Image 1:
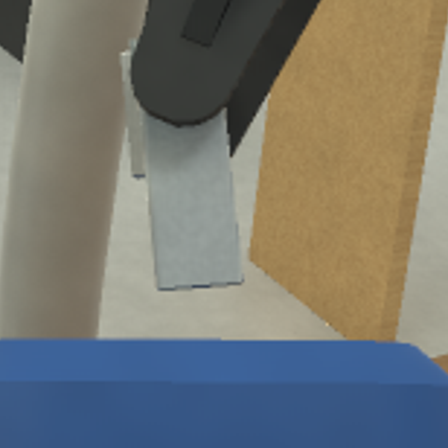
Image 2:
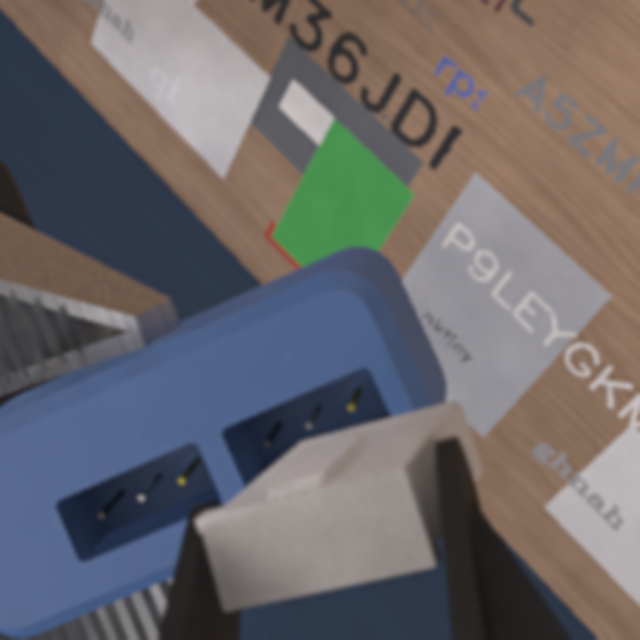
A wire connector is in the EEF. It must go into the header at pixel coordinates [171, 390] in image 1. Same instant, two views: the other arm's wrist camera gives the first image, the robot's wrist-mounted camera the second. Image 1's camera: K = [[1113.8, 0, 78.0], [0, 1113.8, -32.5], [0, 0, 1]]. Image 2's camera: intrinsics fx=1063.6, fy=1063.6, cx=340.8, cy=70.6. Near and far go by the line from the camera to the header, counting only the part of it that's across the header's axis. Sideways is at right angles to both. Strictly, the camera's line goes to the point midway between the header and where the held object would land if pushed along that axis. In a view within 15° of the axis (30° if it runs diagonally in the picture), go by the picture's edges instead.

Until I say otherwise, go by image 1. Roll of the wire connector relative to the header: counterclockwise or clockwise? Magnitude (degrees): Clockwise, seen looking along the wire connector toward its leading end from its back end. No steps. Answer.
5 deg clockwise
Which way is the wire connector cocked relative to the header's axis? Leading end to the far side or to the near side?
Far side
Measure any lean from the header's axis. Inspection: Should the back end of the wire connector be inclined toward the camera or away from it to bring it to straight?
The back end should be inclined 12° away from the camera.
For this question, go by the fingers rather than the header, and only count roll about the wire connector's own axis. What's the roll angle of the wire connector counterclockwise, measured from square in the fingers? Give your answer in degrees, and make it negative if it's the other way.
2
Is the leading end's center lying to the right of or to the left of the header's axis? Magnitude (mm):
2.8 mm right
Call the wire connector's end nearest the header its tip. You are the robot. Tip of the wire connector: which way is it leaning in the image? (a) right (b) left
a
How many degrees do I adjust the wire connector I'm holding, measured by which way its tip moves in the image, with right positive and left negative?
-4°
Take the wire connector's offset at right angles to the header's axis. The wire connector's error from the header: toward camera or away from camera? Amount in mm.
Away from camera, 11.1 mm.
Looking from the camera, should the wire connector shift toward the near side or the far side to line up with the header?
Near side
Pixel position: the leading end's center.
x=197, y=281
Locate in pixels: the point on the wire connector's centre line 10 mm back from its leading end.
x=187, y=184
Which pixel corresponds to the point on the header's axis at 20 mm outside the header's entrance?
x=166, y=174
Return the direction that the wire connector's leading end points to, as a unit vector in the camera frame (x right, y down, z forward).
[0.09, 0.97, -0.21]
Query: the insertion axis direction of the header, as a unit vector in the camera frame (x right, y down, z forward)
[-0.01, 0.92, -0.40]
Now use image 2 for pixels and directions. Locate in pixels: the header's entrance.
x=307, y=429
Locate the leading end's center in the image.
x=388, y=456
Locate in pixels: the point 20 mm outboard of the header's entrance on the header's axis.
x=276, y=489
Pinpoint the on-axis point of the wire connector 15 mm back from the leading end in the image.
x=344, y=505
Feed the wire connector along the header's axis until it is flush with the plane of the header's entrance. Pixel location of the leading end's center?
x=396, y=425
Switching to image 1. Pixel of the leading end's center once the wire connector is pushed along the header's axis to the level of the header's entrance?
x=201, y=396
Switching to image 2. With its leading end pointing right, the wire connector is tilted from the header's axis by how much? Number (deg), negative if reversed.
11
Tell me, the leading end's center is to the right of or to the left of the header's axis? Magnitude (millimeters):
10.3 mm right
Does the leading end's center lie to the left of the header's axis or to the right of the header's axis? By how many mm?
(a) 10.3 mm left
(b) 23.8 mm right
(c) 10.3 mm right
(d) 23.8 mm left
c
